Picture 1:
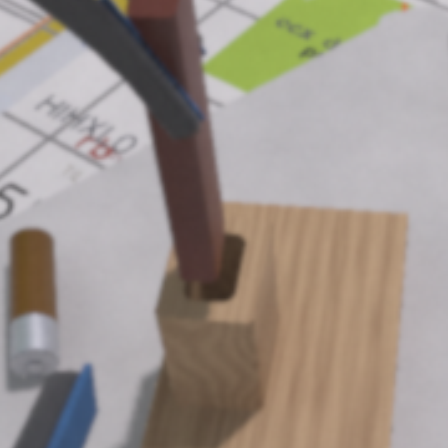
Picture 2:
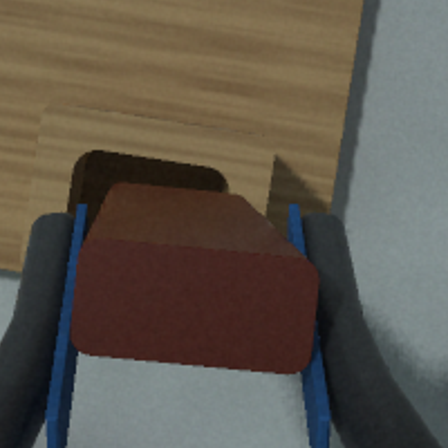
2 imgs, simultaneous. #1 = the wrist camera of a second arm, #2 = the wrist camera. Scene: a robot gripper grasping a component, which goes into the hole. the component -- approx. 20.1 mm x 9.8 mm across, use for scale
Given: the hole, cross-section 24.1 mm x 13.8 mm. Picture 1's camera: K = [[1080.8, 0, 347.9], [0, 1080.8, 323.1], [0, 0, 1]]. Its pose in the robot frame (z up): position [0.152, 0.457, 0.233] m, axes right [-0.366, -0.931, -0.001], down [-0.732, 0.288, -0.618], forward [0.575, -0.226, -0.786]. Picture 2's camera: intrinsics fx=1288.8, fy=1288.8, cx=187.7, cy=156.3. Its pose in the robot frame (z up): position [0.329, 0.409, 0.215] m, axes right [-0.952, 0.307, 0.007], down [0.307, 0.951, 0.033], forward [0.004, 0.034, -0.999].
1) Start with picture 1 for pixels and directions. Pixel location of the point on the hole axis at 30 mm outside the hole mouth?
(203, 183)

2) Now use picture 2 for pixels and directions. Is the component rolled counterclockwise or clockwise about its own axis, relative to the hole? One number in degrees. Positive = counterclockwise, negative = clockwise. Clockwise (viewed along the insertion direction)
3

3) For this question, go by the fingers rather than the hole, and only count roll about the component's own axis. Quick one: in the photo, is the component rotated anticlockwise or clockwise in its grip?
It's rotated clockwise in its grip.

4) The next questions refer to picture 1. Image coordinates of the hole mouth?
(215, 266)

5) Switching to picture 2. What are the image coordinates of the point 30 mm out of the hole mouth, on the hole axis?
(142, 219)

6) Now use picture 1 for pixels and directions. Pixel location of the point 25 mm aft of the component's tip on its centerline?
(190, 180)

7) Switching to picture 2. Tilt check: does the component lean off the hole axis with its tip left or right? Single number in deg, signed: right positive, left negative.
-1

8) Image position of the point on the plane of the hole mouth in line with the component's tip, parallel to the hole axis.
(176, 216)

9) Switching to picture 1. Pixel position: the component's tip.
(202, 250)

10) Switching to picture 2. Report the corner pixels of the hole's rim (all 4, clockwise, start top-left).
(76, 146), (233, 170), (218, 260), (62, 235)

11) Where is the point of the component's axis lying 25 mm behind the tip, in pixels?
(180, 239)

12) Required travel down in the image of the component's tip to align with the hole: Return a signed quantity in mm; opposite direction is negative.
-1.9

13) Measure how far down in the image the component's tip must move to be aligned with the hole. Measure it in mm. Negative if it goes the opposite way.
-1.9

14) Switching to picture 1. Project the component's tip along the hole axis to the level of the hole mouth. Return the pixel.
(207, 279)

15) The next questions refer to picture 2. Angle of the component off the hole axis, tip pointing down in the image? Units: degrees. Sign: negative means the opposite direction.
0

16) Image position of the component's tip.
(176, 222)

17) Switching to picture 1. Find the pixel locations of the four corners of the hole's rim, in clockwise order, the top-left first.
(197, 231), (248, 234), (233, 303), (180, 299)

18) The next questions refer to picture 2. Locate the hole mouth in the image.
(147, 203)

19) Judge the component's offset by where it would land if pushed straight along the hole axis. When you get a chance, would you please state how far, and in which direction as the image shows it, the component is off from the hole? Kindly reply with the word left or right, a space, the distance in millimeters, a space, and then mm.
right 4.3 mm

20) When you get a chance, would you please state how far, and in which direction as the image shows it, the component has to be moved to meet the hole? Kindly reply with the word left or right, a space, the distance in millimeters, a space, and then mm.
left 4.3 mm

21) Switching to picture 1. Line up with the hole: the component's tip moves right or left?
Right
